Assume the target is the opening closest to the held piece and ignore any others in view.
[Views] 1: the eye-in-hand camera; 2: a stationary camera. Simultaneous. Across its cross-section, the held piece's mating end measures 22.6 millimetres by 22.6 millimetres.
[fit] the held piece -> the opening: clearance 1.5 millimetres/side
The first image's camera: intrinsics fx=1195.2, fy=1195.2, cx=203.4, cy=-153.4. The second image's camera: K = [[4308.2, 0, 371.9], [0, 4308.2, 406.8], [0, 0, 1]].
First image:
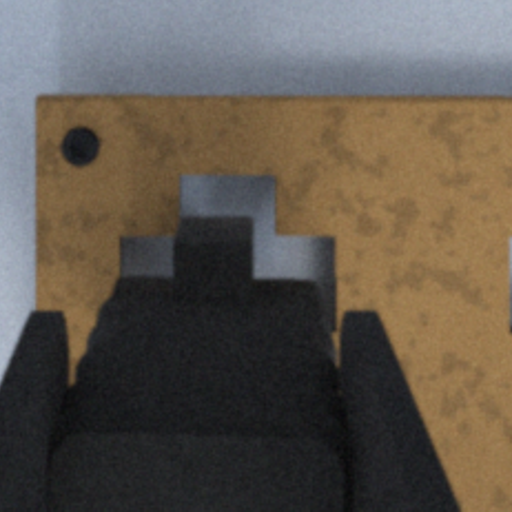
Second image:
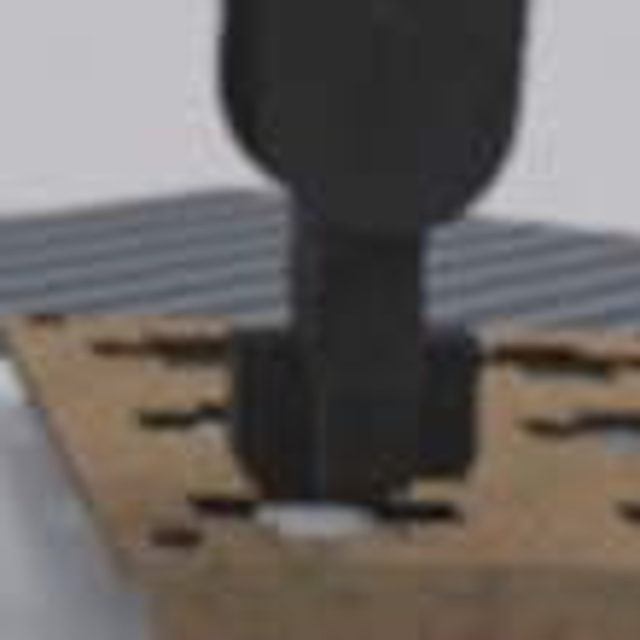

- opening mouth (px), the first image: (227, 284)
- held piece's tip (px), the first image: (217, 310)
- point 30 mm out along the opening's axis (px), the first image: (229, 397)
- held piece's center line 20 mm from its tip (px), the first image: (209, 379)
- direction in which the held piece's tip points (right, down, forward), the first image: [0.05, 0.05, 1.00]
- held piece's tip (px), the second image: (350, 474)
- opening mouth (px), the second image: (327, 509)
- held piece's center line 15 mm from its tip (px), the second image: (354, 315)
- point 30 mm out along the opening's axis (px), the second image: (344, 189)
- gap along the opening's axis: 3.6 mm
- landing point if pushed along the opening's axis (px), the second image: (348, 512)
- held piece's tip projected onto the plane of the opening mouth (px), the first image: (217, 299)
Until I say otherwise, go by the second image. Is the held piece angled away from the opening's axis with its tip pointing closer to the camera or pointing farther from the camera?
farther
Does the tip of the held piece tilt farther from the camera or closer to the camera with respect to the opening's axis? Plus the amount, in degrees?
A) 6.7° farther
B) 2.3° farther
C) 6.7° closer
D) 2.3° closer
B
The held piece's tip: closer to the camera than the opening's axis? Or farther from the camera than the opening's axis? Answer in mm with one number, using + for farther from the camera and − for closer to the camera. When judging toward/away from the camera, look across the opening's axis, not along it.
-0.9
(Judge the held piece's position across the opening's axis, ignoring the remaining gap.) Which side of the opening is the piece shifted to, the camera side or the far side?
The camera side, 0.9 mm.
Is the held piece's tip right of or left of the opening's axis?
right
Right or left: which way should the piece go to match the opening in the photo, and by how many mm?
Left, 1.9 mm
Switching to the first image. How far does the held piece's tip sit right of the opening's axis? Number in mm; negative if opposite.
-1.2
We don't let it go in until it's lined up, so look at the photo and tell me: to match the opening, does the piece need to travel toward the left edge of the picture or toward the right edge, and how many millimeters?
Toward the right edge, 1.2 mm
